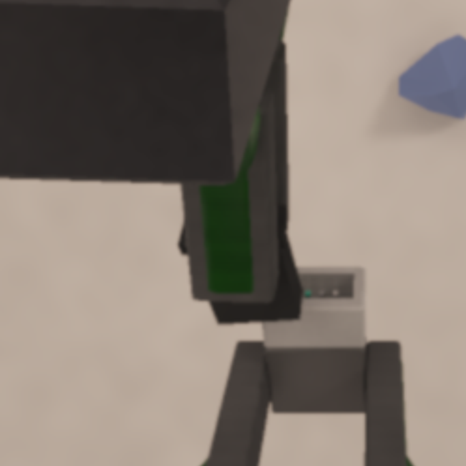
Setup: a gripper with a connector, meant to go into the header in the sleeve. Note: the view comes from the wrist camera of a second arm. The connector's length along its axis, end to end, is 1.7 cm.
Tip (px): (261, 308)
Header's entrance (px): (314, 285)
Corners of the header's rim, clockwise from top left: (276, 273), (354, 273), (353, 298), (272, 298)
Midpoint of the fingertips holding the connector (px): (244, 252)
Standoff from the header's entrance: 2 mm
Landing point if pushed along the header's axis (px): (262, 318)
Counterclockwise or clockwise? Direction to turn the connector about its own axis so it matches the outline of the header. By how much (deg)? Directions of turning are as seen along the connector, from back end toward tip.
0 degrees
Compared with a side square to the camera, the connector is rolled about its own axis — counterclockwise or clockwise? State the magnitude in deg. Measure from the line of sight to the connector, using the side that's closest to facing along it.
Clockwise, 23 degrees
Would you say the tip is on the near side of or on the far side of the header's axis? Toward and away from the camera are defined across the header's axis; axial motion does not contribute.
Near side
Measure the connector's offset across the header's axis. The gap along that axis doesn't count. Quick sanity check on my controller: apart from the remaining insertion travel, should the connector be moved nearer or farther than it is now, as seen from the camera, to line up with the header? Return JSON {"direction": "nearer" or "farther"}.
{"direction": "farther"}
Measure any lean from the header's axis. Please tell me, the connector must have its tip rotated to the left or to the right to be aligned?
To the left.
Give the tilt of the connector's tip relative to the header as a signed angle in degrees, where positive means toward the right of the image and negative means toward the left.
+7°
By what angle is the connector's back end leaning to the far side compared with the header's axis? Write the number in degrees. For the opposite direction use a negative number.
-7
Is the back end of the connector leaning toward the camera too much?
Yes
